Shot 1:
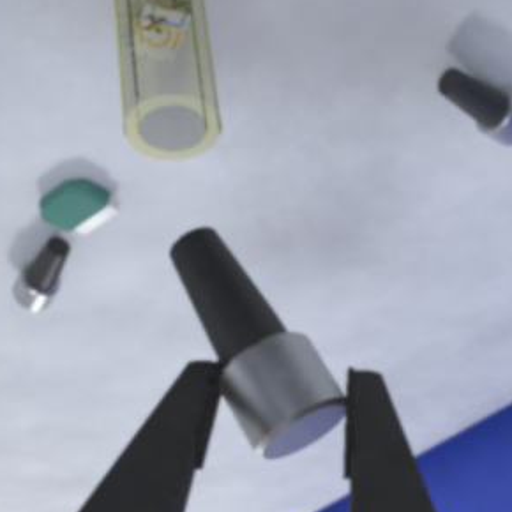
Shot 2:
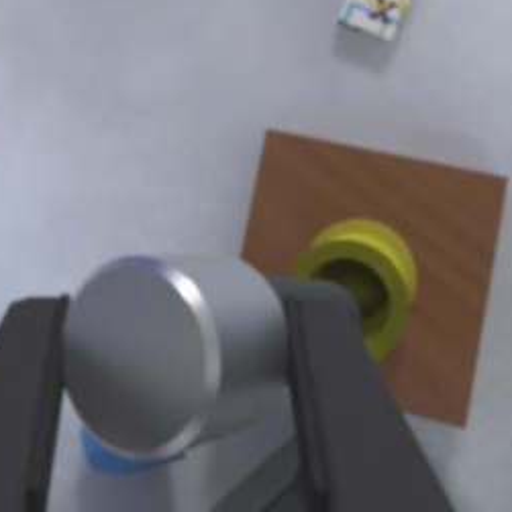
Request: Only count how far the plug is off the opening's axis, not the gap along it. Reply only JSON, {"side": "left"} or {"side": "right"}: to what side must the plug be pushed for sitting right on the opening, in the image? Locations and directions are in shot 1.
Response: {"side": "left"}
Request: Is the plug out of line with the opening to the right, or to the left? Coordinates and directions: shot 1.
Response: right
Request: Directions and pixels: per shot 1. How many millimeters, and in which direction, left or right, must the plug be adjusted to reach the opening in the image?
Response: 1.6 mm, left
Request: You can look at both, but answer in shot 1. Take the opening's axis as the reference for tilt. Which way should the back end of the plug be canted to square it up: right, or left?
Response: It should be canted left.
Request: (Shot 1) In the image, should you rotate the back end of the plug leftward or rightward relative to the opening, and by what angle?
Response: Leftward, 21°
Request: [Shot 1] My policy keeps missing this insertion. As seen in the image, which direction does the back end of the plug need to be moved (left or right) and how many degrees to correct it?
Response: Left, 21 degrees
